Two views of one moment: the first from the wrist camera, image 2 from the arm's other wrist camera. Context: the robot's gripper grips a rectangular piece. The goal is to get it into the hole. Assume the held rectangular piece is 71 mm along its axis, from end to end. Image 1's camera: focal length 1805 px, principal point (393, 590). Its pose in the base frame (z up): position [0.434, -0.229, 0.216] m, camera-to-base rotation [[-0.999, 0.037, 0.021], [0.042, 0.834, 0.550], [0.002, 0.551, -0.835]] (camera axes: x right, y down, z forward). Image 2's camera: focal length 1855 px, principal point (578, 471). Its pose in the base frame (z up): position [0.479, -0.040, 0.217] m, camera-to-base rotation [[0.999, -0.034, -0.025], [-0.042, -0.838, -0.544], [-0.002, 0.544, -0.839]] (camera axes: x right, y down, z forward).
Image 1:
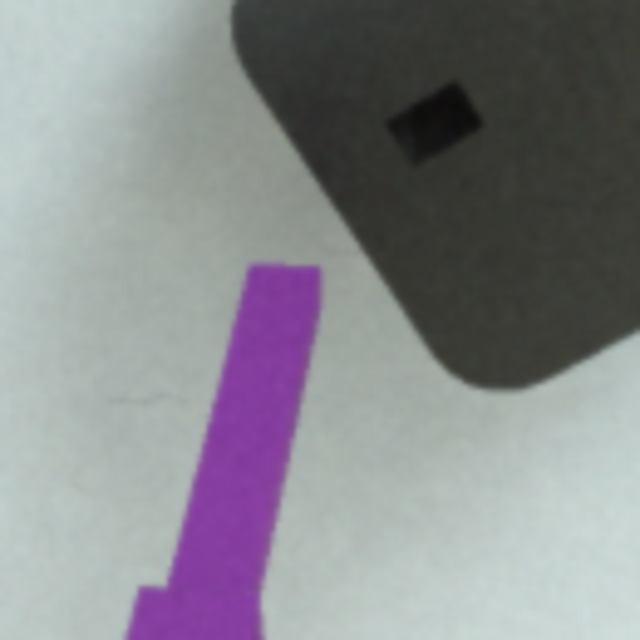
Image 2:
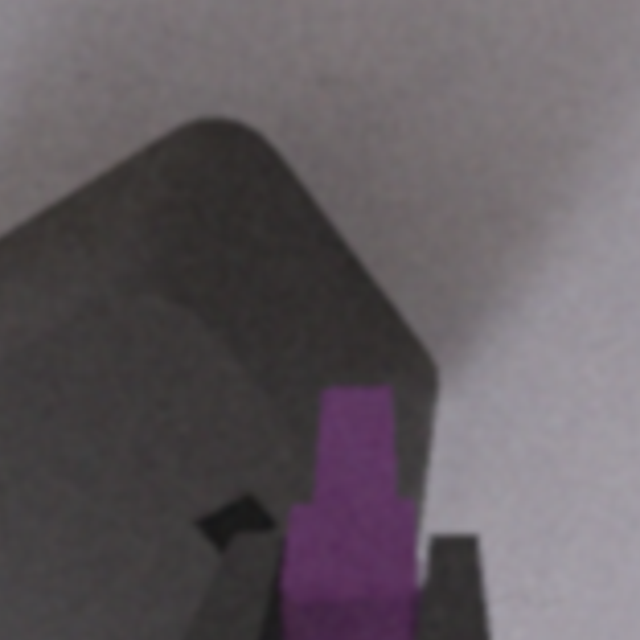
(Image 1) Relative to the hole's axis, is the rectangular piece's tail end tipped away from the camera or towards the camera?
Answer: away

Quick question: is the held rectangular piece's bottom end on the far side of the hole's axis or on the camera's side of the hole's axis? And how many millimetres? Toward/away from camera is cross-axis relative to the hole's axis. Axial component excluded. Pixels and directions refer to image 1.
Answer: 18 mm to the far side

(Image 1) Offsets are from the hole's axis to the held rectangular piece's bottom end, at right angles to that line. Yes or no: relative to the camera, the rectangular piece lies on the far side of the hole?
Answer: Yes

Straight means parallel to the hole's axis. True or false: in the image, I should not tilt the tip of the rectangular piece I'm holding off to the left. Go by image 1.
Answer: False

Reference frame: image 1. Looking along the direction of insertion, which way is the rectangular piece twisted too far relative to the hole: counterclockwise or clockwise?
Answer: clockwise

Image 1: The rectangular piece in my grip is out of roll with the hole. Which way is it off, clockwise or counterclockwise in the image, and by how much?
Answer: Clockwise, by 32°.
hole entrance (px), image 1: (435, 124)
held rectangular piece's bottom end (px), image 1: (286, 282)
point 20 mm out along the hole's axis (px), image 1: (439, 195)
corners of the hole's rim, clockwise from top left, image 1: (383, 122), (457, 78), (486, 126), (413, 169)
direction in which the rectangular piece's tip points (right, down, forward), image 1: [0.11, -0.75, 0.66]
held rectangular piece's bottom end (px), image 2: (358, 407)
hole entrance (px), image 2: (236, 524)
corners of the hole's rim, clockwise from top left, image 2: (191, 523), (250, 491), (280, 525), (221, 557)
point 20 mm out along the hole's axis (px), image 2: (208, 626)
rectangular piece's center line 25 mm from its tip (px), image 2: (357, 474)
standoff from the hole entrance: 1 mm
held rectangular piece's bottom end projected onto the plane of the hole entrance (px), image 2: (359, 402)
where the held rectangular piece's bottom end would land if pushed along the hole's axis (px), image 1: (287, 277)
